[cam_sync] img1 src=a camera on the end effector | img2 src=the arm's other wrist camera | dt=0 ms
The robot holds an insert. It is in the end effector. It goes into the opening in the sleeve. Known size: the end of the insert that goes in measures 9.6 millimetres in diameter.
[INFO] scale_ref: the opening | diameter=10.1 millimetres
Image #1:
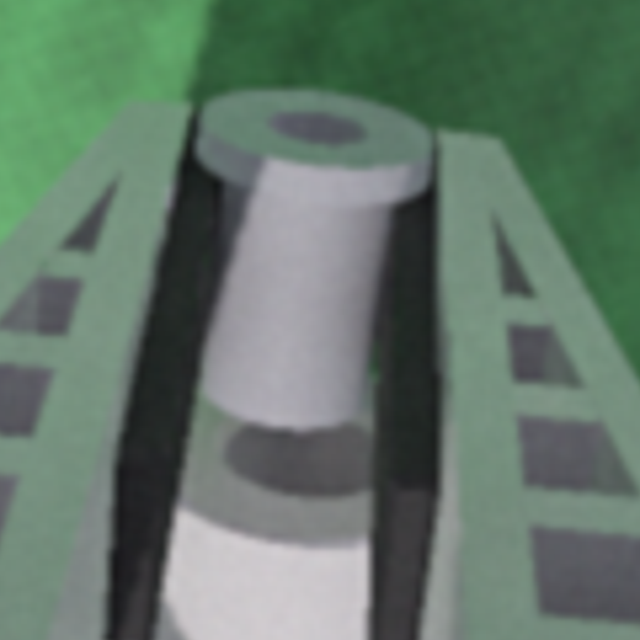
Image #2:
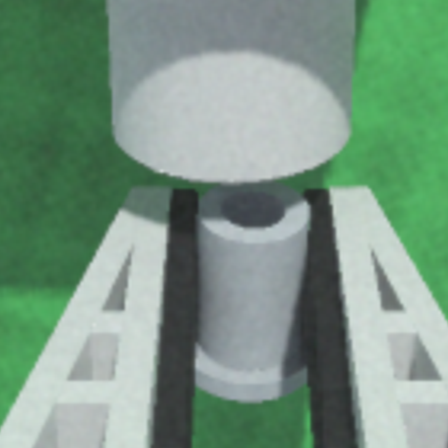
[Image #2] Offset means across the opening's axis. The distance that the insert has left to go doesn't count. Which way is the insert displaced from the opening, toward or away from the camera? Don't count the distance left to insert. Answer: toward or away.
toward

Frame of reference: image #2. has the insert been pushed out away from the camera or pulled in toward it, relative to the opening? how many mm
pulled in toward the camera, 4 mm

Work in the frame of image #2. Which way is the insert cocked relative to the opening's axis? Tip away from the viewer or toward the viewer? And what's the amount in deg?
toward, 5°

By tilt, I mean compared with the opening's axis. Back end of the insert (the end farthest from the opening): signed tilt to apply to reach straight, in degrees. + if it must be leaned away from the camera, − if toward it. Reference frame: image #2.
-5°

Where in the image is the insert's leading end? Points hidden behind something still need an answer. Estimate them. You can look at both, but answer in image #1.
(283, 390)

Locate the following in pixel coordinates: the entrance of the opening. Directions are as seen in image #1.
(309, 446)

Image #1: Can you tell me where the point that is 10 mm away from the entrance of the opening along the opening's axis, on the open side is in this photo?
(324, 302)

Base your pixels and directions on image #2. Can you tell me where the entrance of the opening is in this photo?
(231, 128)

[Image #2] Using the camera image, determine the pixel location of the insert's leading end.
(253, 209)

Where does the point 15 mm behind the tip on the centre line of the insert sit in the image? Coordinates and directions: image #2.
(248, 342)

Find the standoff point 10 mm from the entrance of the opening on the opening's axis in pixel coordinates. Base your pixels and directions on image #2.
(232, 227)

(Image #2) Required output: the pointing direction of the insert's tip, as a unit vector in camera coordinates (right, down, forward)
[0.03, -0.83, -0.55]

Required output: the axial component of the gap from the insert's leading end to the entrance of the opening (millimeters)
6 mm

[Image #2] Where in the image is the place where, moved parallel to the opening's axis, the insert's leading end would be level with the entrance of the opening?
(253, 148)

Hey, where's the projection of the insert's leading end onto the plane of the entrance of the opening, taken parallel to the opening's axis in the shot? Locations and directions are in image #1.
(275, 476)

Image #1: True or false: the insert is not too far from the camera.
True

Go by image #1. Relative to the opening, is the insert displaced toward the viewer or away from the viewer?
Toward the viewer
